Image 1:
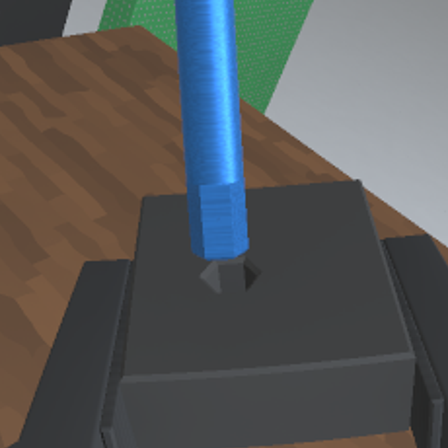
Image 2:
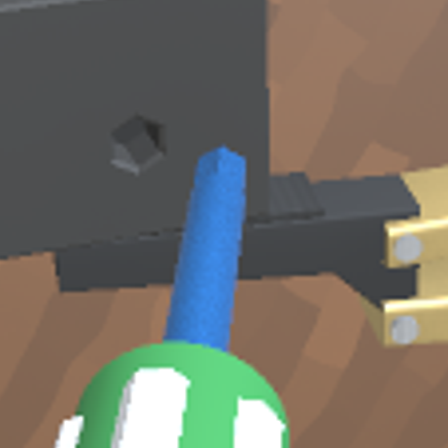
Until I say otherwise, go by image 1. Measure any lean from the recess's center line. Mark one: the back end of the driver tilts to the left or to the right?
right
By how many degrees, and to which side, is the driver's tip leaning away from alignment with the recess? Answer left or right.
2 degrees, left
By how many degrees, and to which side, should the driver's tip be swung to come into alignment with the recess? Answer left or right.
2 degrees, right
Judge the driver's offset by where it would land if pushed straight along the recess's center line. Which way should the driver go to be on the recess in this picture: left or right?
right
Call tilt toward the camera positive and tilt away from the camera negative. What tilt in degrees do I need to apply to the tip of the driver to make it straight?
-21°
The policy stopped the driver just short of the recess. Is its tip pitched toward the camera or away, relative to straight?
Its tip is pitched toward the camera.
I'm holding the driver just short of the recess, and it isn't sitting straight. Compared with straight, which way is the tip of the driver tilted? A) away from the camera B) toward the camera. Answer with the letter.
B
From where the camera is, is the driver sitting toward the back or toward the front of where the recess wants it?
front
